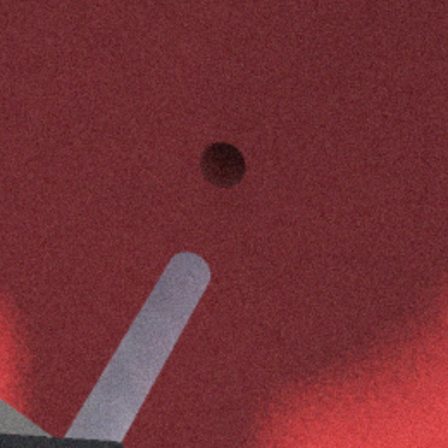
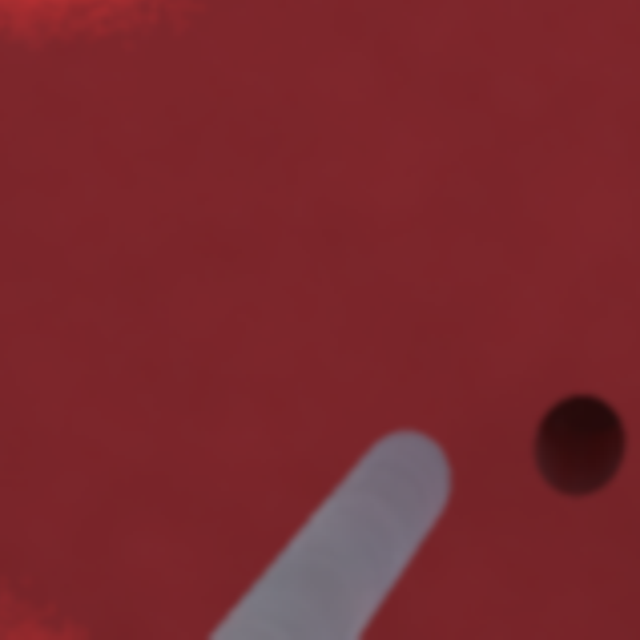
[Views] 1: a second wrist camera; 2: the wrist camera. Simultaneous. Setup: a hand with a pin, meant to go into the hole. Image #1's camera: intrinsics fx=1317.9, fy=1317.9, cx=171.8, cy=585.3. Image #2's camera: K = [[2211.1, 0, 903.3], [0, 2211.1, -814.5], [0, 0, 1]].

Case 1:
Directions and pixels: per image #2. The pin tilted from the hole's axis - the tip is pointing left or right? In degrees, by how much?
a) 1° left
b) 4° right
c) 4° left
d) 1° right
b
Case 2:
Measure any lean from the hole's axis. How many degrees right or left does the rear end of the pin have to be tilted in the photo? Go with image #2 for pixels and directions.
4° right.
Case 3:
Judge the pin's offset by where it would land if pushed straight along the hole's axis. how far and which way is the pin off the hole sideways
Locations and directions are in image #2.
8 mm left
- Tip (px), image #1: (189, 272)
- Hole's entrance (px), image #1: (222, 165)
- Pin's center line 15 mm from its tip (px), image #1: (144, 349)
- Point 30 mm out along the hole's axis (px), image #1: (134, 295)
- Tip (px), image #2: (403, 483)
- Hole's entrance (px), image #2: (579, 445)
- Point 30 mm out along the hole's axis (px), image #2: (535, 627)
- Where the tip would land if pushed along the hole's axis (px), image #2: (425, 440)
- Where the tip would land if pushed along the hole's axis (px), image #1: (211, 236)
